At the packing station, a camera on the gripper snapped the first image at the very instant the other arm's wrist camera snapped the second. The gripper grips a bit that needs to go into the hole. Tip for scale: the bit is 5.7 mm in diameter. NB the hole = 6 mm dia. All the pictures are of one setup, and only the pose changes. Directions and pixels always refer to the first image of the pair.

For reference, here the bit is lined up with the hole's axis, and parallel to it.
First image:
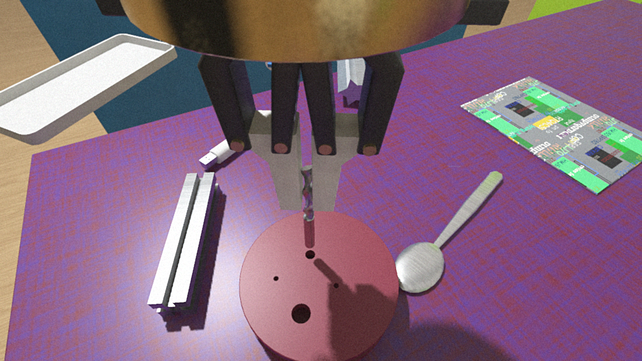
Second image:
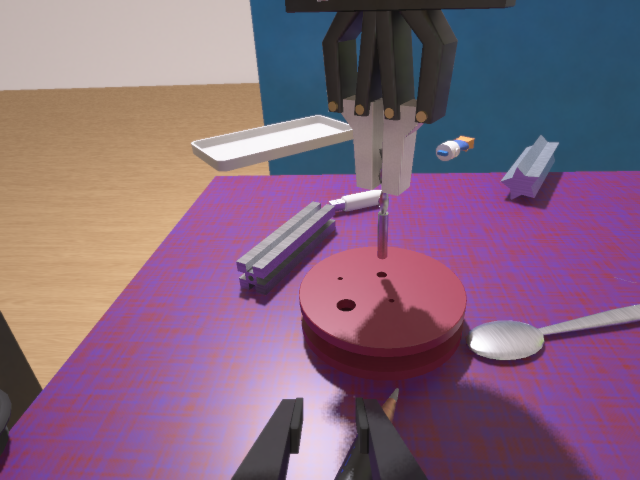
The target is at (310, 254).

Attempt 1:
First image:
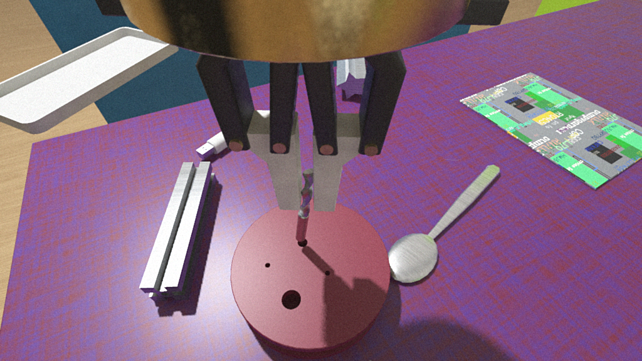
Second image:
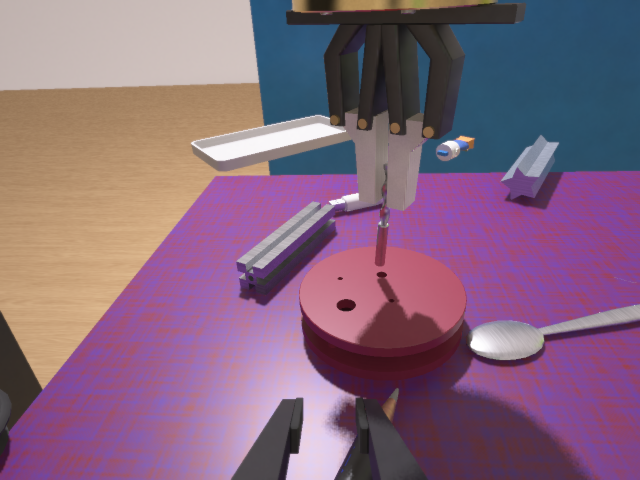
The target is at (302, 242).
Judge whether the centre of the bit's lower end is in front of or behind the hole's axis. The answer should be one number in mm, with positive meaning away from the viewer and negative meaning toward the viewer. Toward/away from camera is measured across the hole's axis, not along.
-1.2
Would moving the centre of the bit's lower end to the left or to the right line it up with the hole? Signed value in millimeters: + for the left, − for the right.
-1.0
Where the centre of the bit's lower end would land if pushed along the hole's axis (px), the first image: (301, 244)

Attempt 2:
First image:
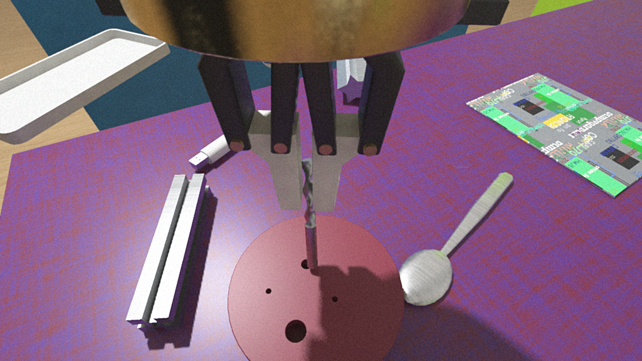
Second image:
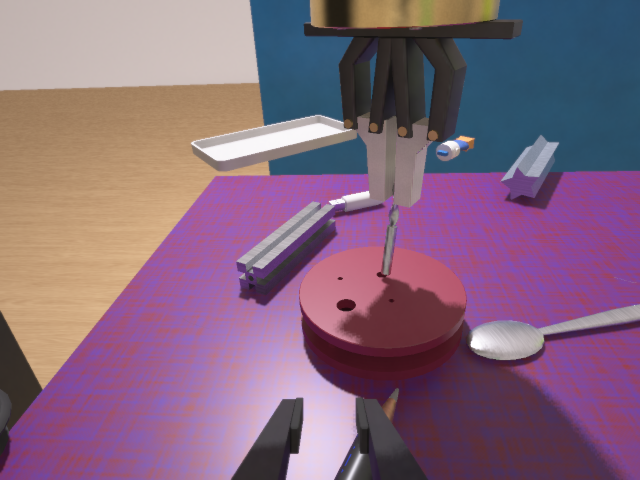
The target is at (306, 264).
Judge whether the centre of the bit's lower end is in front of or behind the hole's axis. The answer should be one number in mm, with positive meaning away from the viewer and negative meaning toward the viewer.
-2.6
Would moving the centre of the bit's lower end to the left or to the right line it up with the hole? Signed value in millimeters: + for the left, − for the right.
3.3
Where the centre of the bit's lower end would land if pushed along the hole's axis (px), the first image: (312, 268)

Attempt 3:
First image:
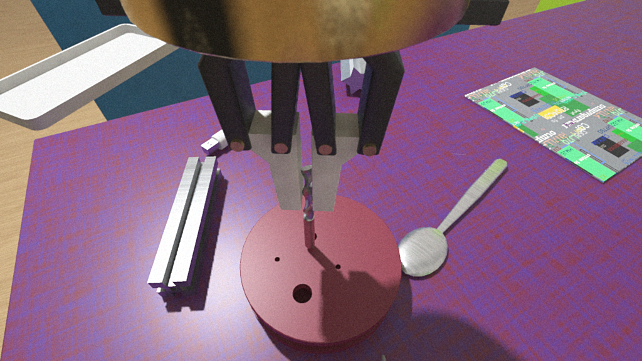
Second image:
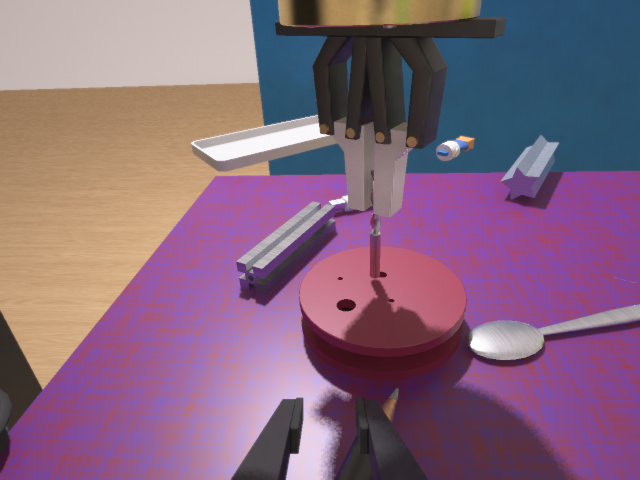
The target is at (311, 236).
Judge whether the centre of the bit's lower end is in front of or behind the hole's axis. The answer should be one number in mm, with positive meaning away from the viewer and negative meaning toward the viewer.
-6.9
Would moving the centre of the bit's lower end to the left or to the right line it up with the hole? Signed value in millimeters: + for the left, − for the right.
-1.4
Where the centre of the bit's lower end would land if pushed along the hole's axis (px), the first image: (309, 247)

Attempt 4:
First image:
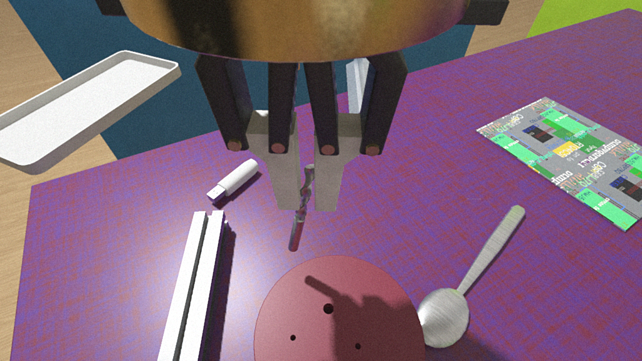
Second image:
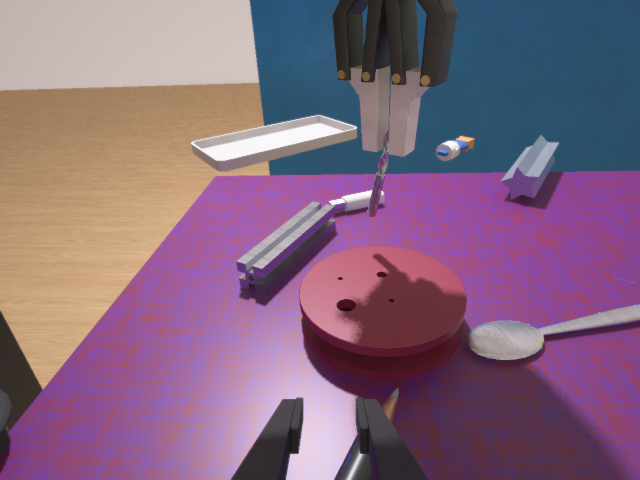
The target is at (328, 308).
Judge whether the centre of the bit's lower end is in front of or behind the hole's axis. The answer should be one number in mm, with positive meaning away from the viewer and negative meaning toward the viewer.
26.6
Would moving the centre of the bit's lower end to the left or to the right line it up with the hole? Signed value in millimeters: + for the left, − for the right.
-18.5
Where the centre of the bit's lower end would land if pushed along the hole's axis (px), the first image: (295, 266)

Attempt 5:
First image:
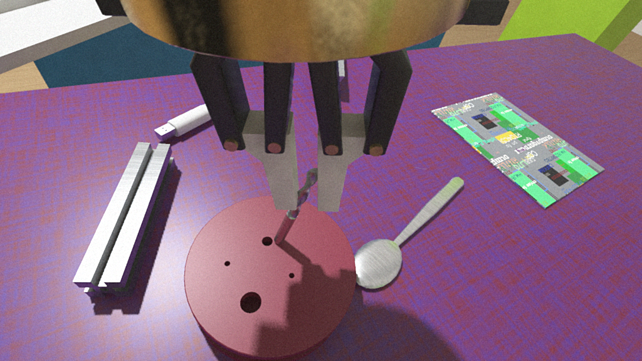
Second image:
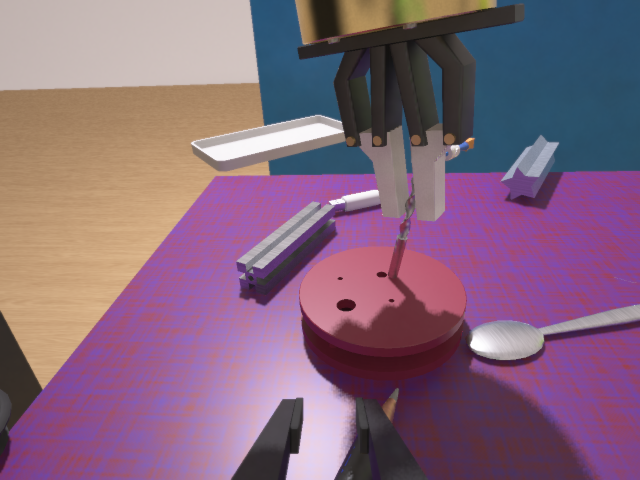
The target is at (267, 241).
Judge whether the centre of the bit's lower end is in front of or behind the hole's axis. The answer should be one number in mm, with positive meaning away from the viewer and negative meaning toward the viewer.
0.9
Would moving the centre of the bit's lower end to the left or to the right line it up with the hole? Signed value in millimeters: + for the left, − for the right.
6.2
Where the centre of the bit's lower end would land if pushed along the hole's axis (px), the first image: (278, 240)
